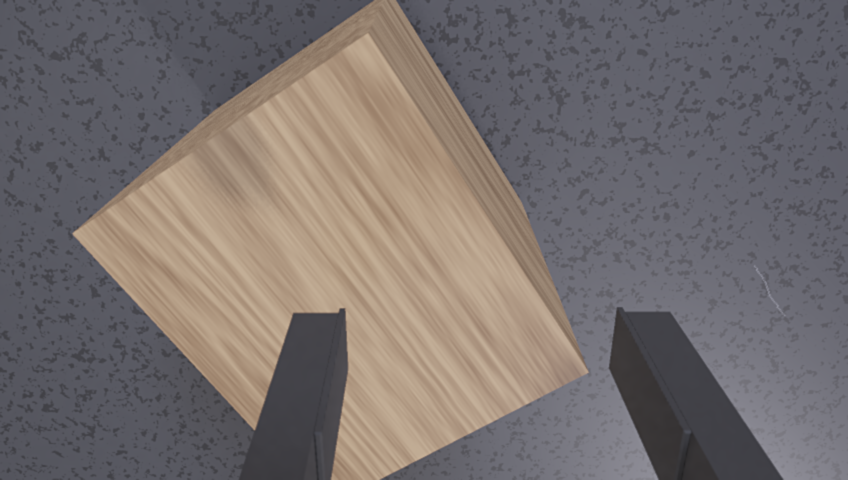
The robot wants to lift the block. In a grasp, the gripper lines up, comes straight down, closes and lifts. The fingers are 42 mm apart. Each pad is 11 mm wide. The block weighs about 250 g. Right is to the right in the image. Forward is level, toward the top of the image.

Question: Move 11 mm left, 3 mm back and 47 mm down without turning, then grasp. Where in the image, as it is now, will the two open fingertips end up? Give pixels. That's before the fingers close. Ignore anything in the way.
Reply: [315, 235] and [504, 235]

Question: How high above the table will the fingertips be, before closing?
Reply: 59 mm

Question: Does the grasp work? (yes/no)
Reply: no

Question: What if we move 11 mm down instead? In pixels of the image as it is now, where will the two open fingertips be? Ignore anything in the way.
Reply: [352, 305] and [596, 305]

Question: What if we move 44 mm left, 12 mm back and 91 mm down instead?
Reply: [225, 206] and [372, 206]

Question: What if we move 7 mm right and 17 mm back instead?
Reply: [393, 424] and [642, 423]

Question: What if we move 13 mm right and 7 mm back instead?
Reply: [428, 373] and [686, 373]

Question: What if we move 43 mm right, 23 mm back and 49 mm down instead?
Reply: [551, 310] and [727, 310]

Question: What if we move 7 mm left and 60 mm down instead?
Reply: [340, 203] and [516, 203]

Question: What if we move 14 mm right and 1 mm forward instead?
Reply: [432, 335] and [697, 334]

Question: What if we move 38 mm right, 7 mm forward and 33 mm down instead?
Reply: [551, 219] and [762, 219]
